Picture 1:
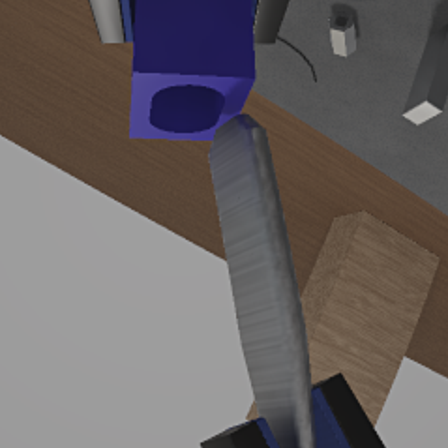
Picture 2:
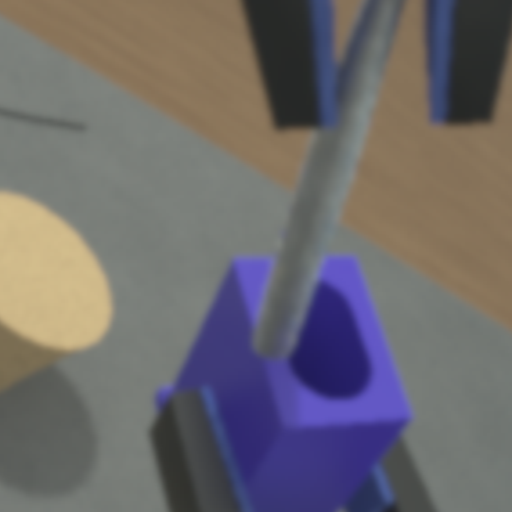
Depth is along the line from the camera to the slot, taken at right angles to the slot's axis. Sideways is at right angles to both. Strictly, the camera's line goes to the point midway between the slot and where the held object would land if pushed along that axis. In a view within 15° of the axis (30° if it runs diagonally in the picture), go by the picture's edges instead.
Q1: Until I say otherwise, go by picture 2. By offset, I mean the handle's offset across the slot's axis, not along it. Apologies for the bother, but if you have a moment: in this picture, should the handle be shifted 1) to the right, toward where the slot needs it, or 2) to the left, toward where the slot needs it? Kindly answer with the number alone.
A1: 1

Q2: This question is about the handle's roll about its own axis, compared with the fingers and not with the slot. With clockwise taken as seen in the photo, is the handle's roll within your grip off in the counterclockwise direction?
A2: No

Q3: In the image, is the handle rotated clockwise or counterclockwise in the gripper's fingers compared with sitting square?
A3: clockwise

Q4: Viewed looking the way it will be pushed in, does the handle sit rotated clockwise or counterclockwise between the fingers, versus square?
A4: clockwise

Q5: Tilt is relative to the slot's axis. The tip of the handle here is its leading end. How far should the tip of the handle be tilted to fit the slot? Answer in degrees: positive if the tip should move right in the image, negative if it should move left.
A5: -6°

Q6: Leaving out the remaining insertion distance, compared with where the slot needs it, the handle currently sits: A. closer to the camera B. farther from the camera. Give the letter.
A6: A

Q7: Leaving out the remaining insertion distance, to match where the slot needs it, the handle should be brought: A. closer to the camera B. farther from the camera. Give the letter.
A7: B

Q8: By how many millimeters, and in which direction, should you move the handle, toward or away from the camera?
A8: 6 mm away from the camera

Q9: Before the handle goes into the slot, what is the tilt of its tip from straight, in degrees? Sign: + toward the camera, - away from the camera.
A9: -7°

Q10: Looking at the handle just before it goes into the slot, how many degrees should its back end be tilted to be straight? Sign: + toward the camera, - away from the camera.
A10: -7°

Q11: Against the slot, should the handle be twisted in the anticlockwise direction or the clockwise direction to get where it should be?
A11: anticlockwise

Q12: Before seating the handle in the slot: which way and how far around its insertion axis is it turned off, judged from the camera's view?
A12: clockwise 26°

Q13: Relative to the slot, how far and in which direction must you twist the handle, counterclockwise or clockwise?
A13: Twist it 26° counterclockwise.
